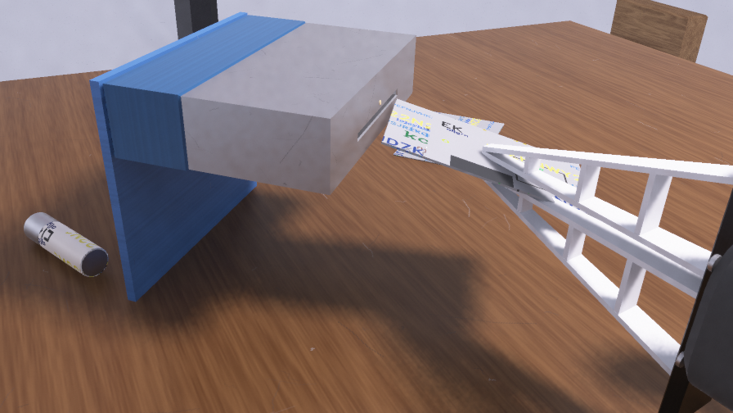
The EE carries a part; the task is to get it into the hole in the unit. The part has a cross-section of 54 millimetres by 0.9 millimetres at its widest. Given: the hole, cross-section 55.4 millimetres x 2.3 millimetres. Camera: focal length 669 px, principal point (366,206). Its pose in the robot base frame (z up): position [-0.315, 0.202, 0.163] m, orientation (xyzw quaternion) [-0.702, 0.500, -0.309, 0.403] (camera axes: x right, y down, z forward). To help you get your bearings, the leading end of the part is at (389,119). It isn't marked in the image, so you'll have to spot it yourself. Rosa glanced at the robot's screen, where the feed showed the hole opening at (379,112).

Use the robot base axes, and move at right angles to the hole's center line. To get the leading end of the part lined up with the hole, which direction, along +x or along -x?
+x

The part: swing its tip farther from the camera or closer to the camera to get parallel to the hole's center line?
Farther

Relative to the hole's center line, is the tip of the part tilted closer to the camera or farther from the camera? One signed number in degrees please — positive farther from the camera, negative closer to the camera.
-14

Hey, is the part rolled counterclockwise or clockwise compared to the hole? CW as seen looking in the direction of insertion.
Clockwise

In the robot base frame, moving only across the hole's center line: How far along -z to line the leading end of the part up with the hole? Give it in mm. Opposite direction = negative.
0.2

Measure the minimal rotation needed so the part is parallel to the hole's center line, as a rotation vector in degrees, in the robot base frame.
[-15, 0, -9]

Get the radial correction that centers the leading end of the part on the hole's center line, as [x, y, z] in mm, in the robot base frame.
[5.7, 0.0, -0.2]

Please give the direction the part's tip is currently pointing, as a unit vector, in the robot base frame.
[-0.15, 0.95, 0.26]

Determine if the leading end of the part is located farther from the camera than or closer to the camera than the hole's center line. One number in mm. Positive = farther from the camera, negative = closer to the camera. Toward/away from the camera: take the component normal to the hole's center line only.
-5.4

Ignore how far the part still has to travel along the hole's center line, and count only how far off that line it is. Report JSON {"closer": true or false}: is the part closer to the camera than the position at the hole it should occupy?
{"closer": true}

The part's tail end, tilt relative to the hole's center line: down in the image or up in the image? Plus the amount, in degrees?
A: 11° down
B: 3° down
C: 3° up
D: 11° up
A

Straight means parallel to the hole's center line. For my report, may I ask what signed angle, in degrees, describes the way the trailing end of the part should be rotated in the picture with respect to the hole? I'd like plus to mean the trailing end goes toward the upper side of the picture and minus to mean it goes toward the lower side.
+11°

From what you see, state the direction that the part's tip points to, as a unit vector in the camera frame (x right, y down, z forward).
[-0.94, -0.33, -0.01]

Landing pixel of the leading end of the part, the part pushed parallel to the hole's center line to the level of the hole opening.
(375,117)

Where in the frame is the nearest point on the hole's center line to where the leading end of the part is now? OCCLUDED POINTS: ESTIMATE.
(393,114)
